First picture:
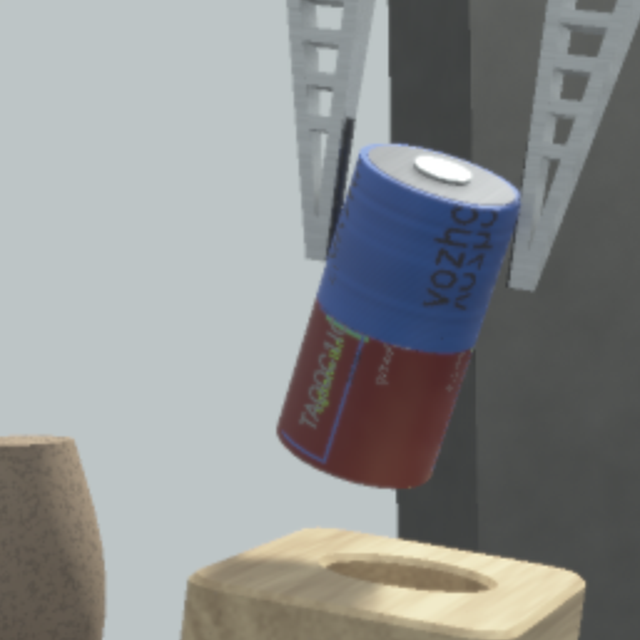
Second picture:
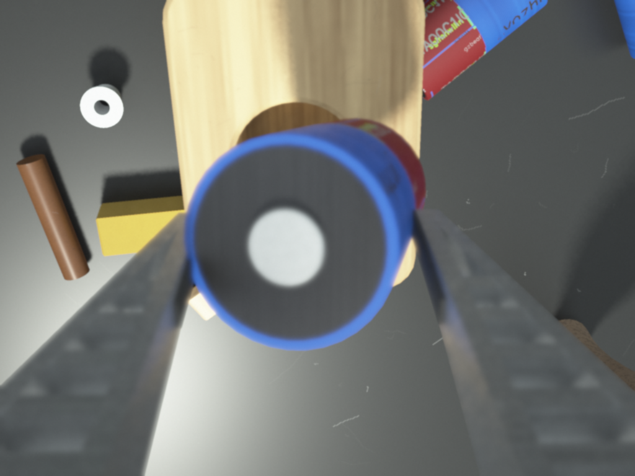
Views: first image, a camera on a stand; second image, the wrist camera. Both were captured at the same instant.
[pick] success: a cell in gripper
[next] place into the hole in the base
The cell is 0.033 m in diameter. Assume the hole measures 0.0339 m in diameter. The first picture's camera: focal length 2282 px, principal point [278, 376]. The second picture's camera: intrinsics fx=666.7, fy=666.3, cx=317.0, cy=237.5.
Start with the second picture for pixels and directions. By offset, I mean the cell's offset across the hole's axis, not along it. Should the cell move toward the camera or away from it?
away
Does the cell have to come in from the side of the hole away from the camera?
No
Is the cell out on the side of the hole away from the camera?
No
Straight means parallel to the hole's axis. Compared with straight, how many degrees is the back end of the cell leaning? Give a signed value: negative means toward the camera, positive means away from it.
-13°
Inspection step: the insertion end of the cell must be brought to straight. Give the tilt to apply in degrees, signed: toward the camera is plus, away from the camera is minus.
13°
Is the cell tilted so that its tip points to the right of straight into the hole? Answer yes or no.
yes
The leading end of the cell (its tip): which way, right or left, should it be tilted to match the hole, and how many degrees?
Left, 13°
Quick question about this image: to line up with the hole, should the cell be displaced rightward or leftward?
It should be displaced leftward.
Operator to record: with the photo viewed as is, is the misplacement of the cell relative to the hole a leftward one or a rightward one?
Rightward
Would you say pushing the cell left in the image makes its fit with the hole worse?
No
